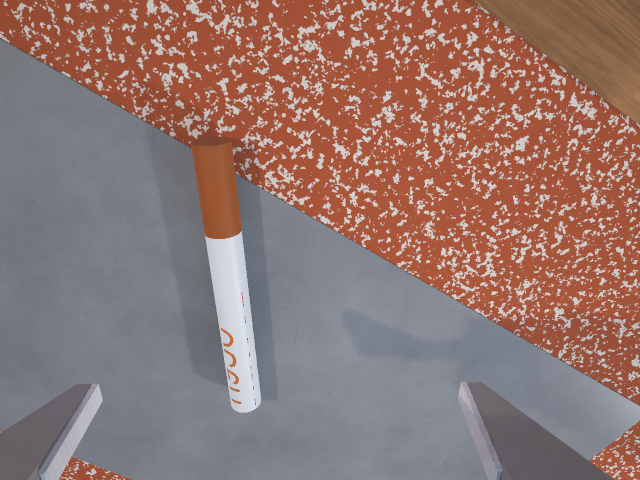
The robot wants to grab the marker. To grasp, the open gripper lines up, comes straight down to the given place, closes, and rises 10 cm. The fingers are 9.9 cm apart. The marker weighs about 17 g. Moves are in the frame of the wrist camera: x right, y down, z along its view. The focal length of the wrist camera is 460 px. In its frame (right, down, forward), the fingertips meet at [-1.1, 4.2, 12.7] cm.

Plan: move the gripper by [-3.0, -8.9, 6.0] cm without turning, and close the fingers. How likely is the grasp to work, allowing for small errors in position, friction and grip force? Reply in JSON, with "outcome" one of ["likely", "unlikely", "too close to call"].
{"outcome": "unlikely"}

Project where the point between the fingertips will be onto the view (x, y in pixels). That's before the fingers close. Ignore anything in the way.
[219, 122]

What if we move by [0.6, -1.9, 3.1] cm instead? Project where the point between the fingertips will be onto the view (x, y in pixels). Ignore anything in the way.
[306, 305]

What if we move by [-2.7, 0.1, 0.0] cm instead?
[183, 394]

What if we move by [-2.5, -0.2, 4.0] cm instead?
[221, 350]

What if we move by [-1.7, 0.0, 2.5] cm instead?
[235, 365]

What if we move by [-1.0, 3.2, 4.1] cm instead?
[263, 442]

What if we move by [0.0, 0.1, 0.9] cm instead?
[283, 383]

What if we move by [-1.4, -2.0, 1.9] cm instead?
[243, 308]
